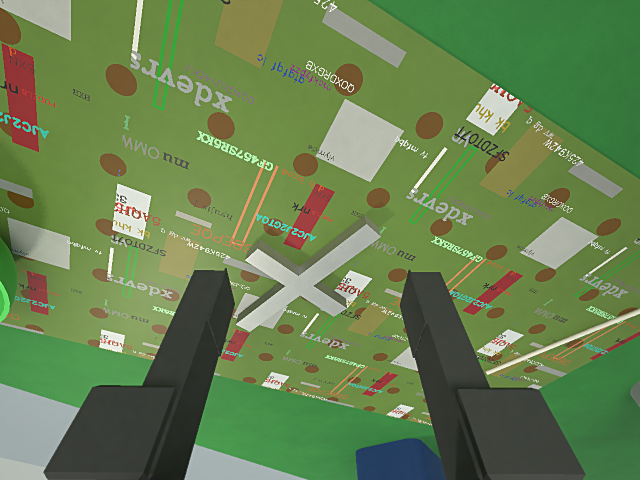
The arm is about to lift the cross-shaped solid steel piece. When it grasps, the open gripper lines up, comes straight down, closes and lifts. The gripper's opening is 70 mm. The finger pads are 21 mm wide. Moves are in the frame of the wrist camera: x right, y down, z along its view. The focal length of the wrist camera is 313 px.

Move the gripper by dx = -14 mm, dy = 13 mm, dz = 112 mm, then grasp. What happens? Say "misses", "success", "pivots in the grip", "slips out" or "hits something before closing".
success

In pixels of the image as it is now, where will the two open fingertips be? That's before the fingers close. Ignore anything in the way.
(254, 282) and (346, 283)

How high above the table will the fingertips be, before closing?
7 mm
